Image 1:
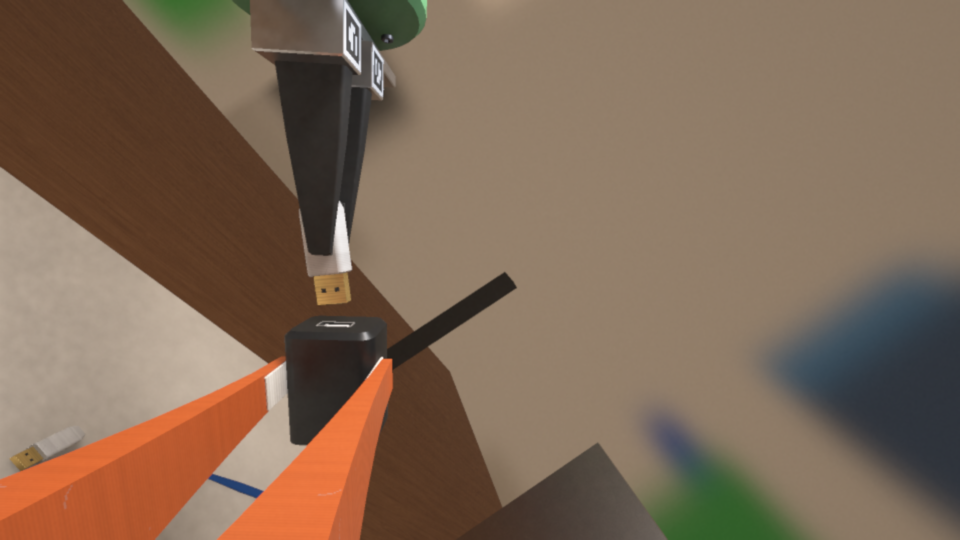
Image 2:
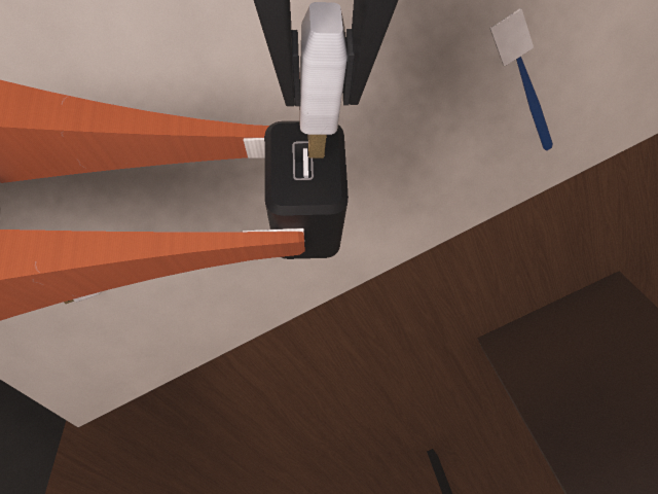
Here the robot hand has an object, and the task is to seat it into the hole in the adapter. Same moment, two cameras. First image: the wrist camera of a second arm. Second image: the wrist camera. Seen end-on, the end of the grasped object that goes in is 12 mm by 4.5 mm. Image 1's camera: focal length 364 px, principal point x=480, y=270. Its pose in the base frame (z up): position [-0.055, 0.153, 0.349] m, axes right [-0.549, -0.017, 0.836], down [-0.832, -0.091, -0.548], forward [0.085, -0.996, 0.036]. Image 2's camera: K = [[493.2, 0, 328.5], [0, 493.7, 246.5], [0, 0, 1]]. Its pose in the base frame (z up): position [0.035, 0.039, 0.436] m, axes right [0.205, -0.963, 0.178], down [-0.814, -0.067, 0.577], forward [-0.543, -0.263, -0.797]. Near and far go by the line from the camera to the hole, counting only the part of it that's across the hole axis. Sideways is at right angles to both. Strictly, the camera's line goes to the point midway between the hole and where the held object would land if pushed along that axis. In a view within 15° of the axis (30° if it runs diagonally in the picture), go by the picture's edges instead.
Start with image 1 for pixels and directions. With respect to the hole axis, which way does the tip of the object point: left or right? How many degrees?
right, 5°

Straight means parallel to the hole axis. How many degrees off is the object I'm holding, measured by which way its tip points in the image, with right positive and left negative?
5°

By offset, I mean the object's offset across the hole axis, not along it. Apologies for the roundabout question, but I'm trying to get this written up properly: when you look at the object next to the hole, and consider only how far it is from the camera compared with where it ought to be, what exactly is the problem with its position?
It's too far from the camera

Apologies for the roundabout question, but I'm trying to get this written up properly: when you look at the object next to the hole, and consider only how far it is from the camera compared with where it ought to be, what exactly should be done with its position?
Move it closer to the camera

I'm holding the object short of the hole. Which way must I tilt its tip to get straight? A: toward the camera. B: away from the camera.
B

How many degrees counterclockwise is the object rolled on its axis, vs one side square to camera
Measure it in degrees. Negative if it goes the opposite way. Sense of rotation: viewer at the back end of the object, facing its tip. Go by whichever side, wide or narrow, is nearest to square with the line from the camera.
-23

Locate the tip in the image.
x=334, y=303

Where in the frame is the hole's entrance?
x=335, y=324

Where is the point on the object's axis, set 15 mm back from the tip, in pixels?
x=329, y=266

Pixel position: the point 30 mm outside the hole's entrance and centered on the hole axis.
x=333, y=248

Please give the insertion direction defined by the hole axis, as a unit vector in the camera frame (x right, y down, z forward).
[-0.02, 0.99, 0.14]

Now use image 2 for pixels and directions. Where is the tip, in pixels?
x=315, y=142

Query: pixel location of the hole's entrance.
x=302, y=160

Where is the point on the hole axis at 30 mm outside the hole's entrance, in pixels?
x=301, y=101

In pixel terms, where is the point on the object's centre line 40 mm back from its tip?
x=324, y=30

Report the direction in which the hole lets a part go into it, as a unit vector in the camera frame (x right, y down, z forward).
[-0.04, 0.34, 0.94]

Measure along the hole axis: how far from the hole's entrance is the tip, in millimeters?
7.5 mm

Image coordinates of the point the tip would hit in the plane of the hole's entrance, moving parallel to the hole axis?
x=315, y=155

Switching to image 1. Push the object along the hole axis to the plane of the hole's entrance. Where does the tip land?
x=335, y=321
